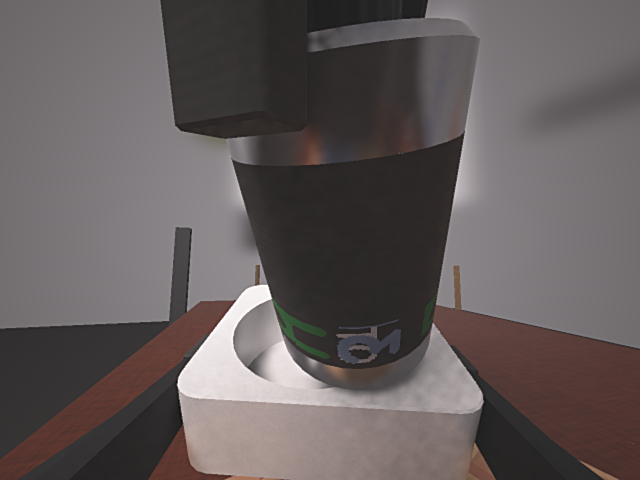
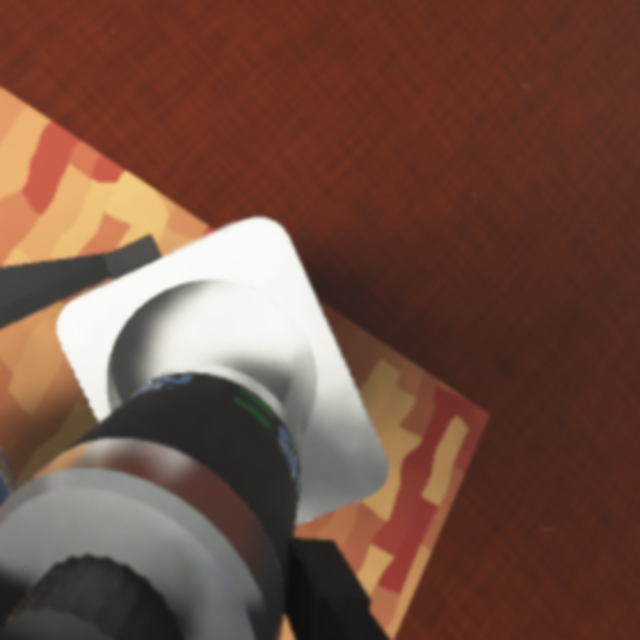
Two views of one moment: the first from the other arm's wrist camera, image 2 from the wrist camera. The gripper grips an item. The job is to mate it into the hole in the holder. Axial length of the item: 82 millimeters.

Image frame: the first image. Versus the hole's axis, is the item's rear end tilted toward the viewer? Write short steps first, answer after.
If it were straight, the item would be seen about 58° from end-on
It's seen about 41° from end-on
Its rear end leans 58 - 41 = 17° toward the viewer, so its leading end points away from the viewer
Final answer: Yes

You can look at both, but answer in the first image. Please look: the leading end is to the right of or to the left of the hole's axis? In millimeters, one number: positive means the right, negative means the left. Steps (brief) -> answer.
Leading end at (352, 320), hole at (312, 325)
Gap along the axis ≈ 7.3 mm
Pushed straight in, it lands at (351, 340)
Its miss has a component of 39.4 px to the right
Scale that way ≈ 2.89 px/mm
Offset = 39.4 / 2.89 = 13.6 mm
Final answer: +13.6

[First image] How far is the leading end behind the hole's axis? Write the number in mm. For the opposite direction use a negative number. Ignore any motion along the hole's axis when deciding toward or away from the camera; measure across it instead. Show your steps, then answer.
The first image: leading end at (352, 320), hole at (312, 325)
The second image: leading end at (208, 449), hole at (210, 383)
Let g be the gap along the axis, d the offset away from the first image's camera, and s the offset to the right in the first image
s ≈ 13.6 mm
In the first image it looks 1.5 mm out along the axis: 0.84 g + 0.55 d - 0.05 s = 1.5
In the second image it looks -7.2 mm across the axis (right is positive): 1.0 d = -7.2
Solving: g = 7.3 mm, d = -7.2 mm
Final answer: -7.2

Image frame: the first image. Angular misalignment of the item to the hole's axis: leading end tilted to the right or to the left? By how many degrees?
6° right

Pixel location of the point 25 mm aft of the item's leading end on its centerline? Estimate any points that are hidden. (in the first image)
(348, 257)

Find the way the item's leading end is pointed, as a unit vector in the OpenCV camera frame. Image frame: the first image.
[0.12, 0.86, 0.50]

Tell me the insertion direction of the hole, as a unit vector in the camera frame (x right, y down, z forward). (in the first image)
[-0.01, 0.97, 0.24]

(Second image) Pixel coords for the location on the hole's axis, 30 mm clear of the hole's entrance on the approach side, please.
(226, 419)

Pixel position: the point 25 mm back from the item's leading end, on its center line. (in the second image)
(184, 492)

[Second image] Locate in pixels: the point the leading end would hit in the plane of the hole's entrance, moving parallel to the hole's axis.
(205, 439)

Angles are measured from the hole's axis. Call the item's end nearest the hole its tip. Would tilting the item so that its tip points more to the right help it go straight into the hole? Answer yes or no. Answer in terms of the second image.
no

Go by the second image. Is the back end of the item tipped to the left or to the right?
left
